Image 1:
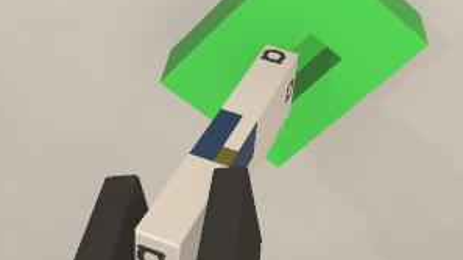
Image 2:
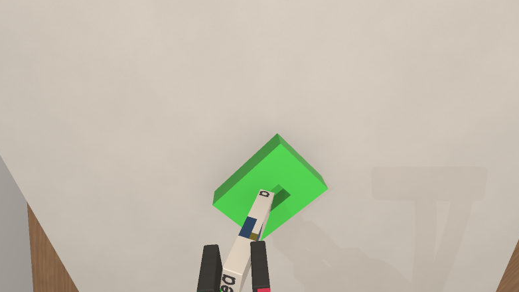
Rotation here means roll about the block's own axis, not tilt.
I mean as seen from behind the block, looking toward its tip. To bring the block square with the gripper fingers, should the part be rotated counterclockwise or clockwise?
counterclockwise
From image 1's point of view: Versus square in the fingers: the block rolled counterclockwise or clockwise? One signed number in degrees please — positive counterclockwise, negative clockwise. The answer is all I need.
-14
